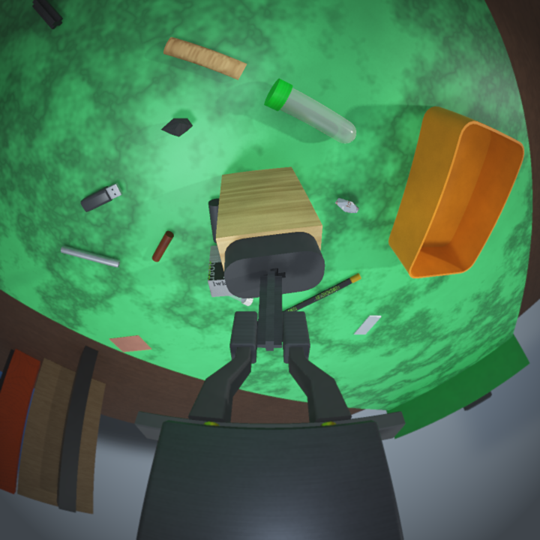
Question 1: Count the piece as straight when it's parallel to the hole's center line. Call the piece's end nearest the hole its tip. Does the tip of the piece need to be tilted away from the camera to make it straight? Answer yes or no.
yes

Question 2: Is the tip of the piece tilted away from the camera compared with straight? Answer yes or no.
no

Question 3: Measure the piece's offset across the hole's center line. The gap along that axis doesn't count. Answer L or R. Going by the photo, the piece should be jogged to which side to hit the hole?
R

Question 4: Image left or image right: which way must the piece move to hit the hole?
Image right

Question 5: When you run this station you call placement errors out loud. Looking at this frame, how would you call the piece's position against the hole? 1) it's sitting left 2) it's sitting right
1

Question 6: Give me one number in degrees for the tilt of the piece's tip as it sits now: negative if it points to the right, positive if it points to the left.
-9°

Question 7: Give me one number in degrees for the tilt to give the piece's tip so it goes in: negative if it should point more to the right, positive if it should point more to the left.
+9°
